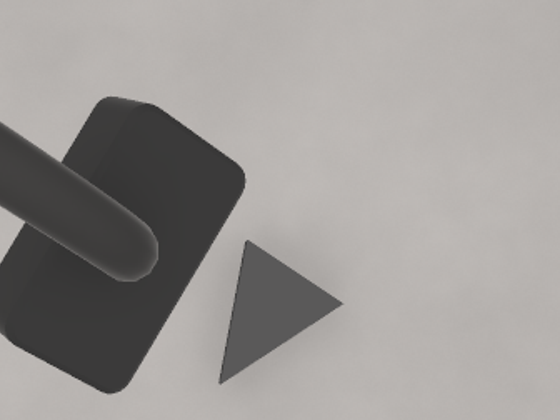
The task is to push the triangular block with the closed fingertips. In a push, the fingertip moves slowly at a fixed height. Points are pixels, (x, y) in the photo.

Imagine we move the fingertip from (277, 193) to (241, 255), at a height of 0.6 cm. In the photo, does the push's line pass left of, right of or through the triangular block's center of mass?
Left of it

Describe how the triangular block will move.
It slides, and turns counterclockwise by about 25° (seen from above).
